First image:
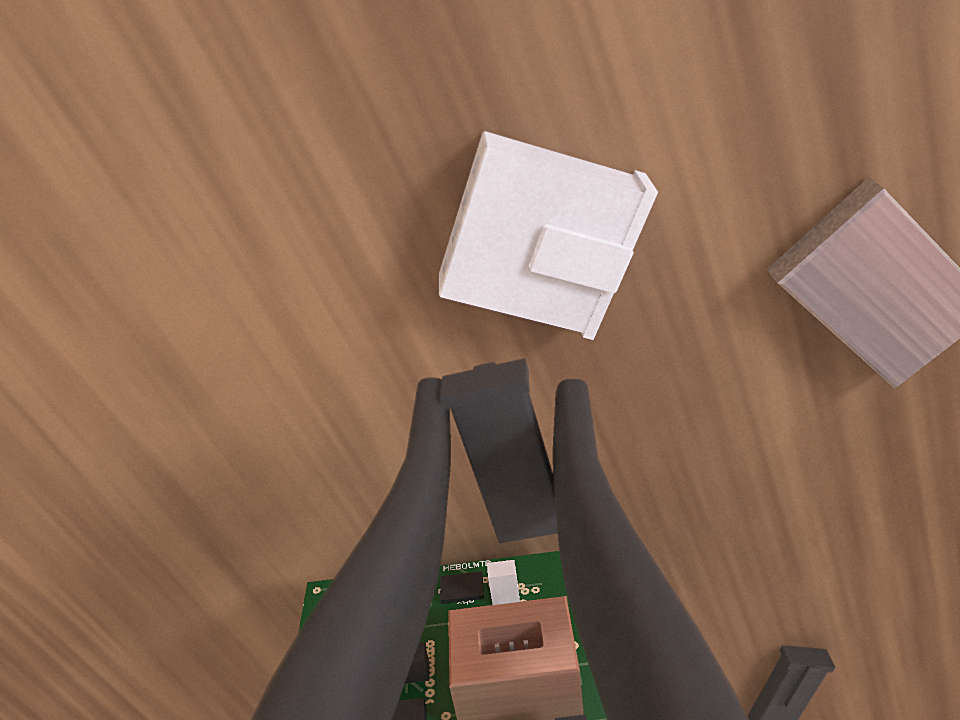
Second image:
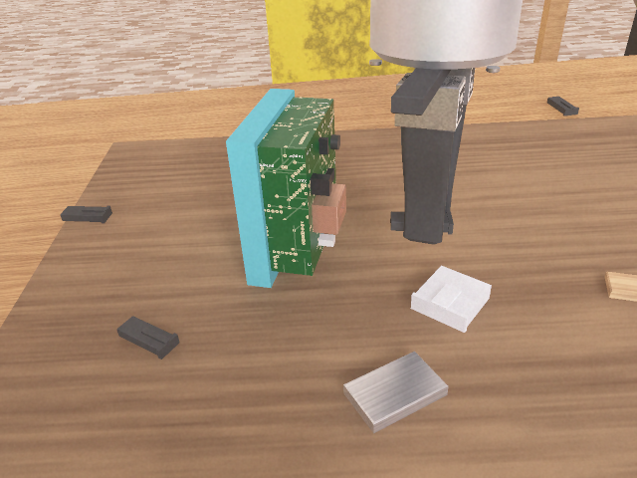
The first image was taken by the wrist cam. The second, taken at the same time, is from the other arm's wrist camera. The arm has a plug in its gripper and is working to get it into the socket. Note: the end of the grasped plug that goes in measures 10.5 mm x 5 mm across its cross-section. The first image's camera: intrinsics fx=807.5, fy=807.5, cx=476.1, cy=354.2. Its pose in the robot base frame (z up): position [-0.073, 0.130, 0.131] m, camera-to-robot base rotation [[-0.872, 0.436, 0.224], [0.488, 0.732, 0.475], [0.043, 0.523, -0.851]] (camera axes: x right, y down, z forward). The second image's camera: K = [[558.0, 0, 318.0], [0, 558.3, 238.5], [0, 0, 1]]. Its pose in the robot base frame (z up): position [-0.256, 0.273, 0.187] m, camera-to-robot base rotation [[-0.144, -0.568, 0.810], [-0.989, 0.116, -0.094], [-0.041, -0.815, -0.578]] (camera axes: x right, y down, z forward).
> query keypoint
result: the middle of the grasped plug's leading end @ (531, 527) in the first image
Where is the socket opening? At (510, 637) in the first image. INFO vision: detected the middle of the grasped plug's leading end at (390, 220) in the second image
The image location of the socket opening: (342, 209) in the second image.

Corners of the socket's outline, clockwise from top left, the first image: (477, 628), (540, 621), (544, 647), (479, 655)
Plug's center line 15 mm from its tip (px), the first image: (507, 453)
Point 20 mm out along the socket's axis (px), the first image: (496, 554)
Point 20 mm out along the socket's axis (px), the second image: (382, 213)
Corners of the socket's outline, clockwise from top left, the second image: (344, 198), (344, 208), (339, 220), (339, 210)
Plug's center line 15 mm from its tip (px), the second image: (422, 222)
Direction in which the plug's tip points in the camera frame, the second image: [-1.00, -0.04, 0.09]
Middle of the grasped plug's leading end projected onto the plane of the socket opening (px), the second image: (339, 215)
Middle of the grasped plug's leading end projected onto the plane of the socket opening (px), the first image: (545, 633)
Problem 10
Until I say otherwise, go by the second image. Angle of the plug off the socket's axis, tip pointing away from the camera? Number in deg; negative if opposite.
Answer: -7.6
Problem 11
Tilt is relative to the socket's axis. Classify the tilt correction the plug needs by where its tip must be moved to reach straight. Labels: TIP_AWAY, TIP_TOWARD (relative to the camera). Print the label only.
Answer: TIP_AWAY
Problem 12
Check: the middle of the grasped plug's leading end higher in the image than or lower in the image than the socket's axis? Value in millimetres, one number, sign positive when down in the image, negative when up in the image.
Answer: 3
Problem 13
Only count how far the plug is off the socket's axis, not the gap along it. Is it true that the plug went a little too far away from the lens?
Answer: No
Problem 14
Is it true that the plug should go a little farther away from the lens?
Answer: Yes
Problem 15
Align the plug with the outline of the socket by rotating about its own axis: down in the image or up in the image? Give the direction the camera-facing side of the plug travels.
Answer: Down
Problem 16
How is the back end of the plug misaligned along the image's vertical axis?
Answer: Tilted up
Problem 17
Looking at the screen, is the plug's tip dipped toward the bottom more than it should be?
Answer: Yes
